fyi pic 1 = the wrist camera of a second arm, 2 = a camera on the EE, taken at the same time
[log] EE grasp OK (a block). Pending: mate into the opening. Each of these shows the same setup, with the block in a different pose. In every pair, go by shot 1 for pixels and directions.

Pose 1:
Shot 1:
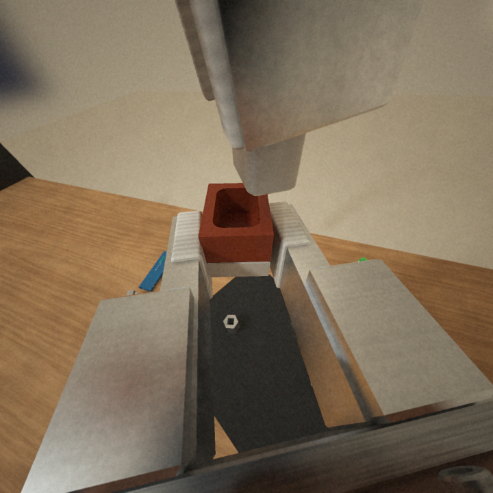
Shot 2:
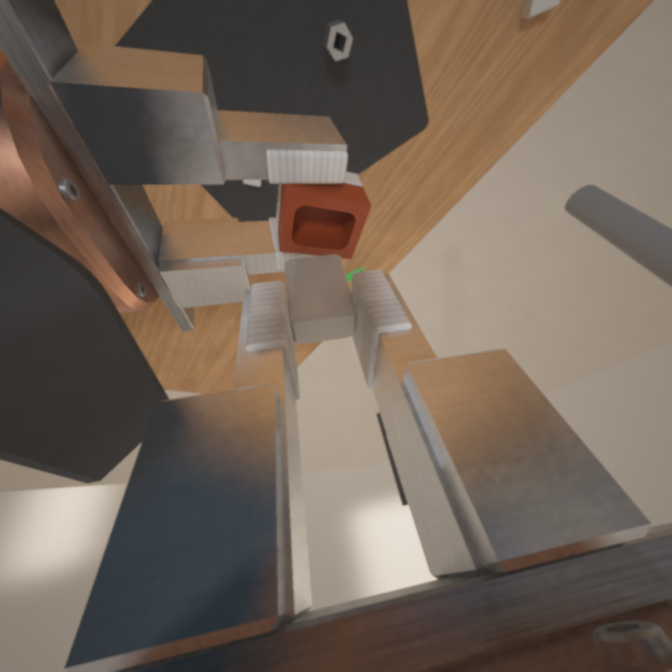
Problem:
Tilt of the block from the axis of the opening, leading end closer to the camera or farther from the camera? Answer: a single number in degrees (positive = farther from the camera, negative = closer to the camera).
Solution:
0
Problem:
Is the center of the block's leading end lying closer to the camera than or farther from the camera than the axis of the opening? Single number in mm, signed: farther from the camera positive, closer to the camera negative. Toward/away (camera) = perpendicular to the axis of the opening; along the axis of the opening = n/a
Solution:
-3.7
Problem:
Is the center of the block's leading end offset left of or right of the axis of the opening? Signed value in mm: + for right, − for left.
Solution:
8.2

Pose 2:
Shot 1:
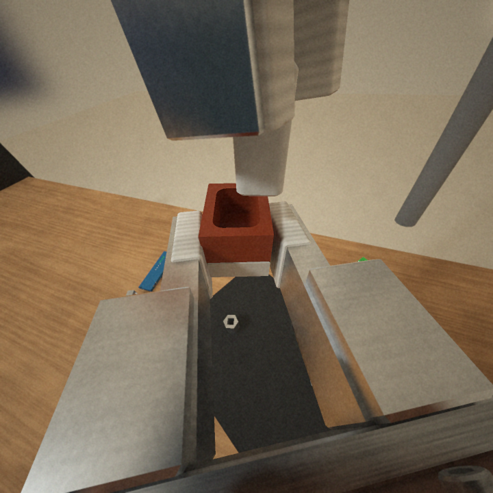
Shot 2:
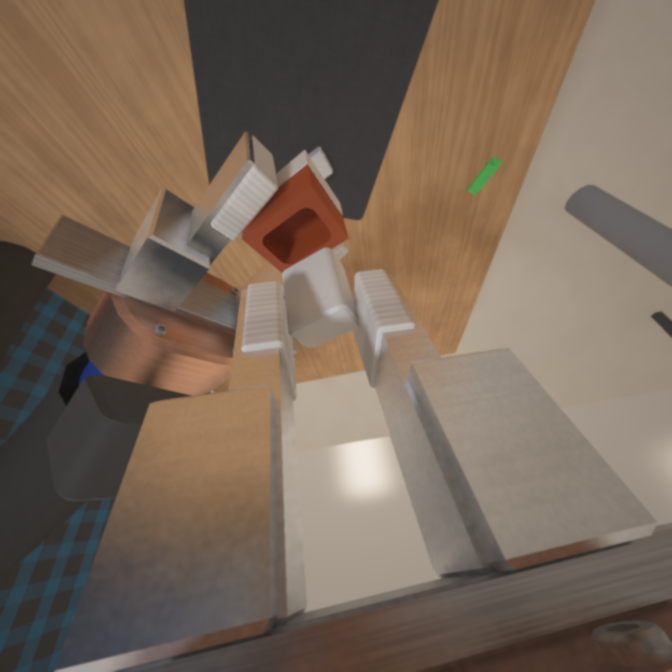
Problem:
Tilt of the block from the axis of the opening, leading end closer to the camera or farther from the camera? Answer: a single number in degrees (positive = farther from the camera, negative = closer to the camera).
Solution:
-3
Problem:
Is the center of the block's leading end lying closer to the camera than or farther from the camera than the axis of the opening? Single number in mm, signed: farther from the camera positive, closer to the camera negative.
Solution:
0.3
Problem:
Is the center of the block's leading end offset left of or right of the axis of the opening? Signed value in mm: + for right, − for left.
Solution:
8.0

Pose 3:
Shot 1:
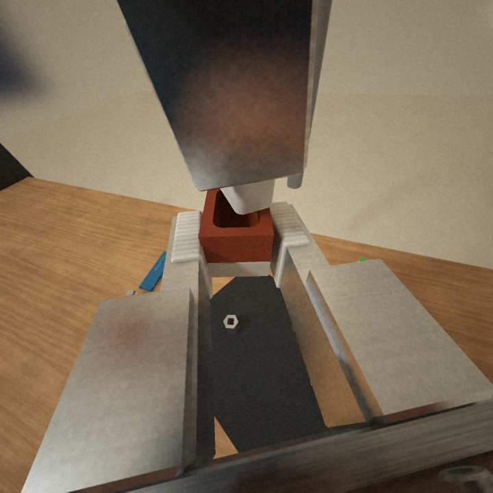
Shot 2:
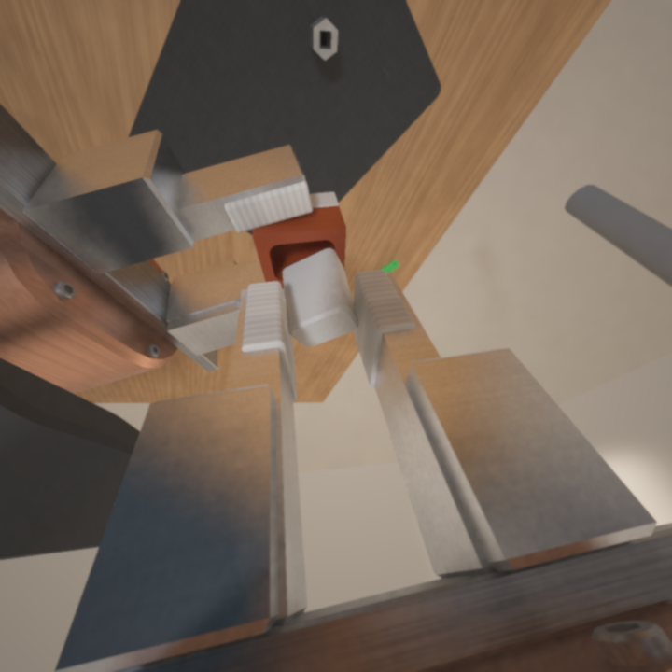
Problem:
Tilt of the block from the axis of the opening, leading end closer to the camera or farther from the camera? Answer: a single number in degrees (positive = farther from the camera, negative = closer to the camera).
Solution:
0
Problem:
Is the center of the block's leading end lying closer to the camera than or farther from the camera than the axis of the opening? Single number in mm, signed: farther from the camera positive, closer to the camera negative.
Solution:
3.0
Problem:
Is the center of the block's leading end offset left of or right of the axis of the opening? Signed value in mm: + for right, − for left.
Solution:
2.9
